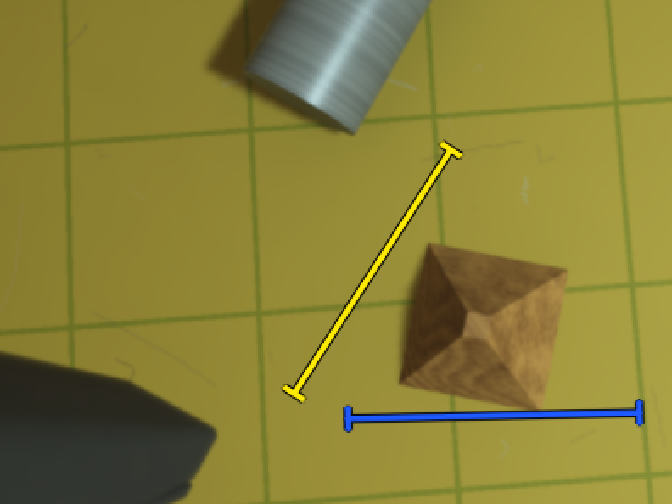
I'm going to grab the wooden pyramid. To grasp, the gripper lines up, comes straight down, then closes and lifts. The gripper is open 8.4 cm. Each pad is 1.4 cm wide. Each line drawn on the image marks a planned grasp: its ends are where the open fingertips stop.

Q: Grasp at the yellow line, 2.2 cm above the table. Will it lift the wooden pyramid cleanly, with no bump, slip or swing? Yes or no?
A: No
